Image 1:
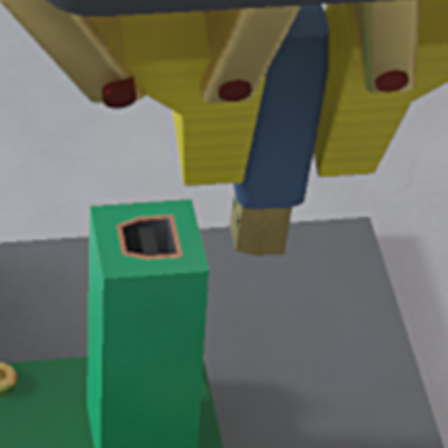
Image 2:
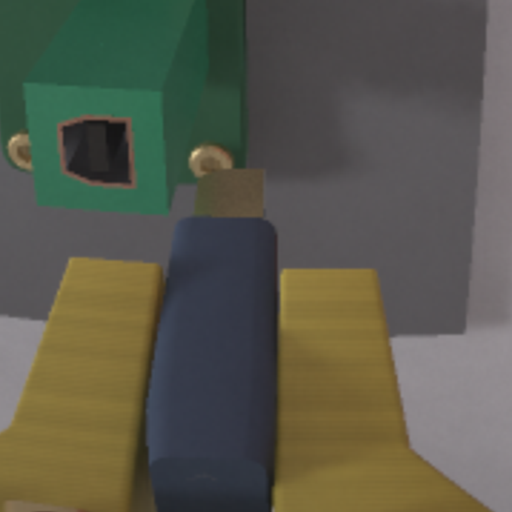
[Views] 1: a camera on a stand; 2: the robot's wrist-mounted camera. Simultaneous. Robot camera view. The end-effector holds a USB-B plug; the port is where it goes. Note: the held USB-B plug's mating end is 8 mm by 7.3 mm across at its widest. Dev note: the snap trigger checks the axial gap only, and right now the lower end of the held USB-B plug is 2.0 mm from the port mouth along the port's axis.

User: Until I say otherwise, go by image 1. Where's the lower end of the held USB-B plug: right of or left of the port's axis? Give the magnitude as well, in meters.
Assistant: 0.0162 m right
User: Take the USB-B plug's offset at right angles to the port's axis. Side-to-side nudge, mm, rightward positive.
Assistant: -16.2 mm
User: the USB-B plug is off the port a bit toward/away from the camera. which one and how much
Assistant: toward, 0.7 mm
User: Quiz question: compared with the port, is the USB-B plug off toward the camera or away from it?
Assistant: Toward it
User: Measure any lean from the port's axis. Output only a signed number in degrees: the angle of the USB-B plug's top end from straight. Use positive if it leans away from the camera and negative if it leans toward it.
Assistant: -3.8
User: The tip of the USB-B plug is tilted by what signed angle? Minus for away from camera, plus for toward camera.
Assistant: -3.8°
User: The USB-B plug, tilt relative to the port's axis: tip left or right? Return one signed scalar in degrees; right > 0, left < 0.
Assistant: -2.8
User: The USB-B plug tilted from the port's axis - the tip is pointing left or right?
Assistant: Left
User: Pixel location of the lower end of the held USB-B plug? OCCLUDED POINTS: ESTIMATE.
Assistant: (255, 237)
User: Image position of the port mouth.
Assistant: (148, 237)
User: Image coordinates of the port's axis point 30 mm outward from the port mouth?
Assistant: (154, 77)
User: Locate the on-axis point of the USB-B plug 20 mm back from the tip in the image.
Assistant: (271, 139)
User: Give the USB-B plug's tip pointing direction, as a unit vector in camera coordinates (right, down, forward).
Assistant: [-0.09, 0.64, 0.76]
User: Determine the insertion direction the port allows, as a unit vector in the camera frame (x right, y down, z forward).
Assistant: [-0.04, 0.69, 0.72]
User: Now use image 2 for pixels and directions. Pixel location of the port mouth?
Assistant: (96, 151)
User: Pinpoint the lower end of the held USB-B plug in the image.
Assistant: (232, 195)
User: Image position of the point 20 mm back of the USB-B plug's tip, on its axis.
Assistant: (223, 311)
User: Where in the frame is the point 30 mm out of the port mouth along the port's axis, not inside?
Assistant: (27, 304)
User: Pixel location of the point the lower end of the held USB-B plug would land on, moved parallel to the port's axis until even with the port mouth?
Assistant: (233, 187)
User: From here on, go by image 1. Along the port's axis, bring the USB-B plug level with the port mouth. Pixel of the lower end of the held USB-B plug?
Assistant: (255, 247)
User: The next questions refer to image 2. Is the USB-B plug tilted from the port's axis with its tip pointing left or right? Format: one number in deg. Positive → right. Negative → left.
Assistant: -3.2
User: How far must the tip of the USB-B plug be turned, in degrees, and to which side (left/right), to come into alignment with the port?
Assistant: 3.2 degrees, right
